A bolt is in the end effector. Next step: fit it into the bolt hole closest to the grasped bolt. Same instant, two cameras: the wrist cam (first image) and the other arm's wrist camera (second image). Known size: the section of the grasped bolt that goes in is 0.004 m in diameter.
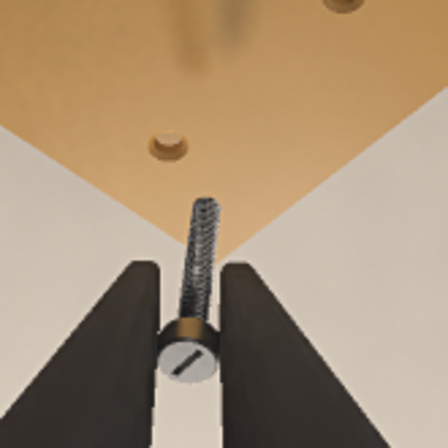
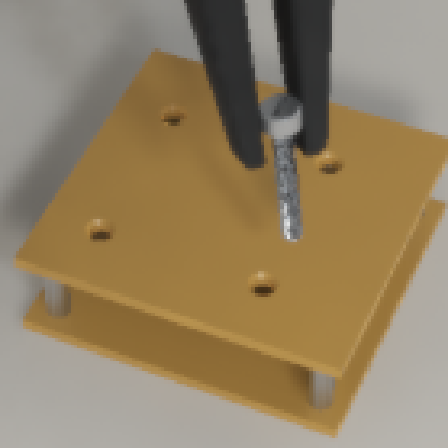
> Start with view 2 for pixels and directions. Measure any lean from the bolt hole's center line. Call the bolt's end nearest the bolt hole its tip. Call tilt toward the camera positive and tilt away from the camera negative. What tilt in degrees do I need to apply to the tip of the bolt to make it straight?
-4°
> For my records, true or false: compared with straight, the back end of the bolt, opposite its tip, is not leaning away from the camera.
False
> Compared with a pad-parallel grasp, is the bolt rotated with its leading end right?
yes
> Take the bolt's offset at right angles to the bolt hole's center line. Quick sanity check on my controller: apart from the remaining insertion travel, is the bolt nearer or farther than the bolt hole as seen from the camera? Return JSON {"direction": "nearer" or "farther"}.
{"direction": "farther"}
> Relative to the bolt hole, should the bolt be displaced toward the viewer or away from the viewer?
Toward the viewer
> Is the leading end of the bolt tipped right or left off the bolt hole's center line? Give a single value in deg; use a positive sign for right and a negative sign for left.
6
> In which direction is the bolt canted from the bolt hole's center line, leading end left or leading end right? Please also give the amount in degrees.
right, 6 degrees
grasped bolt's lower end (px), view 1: (206, 207)
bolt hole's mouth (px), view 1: (168, 146)
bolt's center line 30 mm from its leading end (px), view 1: (188, 356)
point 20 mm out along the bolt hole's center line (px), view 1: (164, 244)
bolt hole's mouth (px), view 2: (262, 284)
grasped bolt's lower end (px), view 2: (292, 234)
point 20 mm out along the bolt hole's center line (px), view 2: (264, 214)
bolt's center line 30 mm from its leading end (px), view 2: (280, 111)
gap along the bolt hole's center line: 12.6 mm
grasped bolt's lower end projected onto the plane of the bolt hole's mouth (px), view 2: (290, 277)
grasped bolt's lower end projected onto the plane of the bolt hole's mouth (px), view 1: (207, 147)
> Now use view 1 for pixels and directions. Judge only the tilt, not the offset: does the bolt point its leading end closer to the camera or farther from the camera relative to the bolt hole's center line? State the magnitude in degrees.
farther, 6 degrees
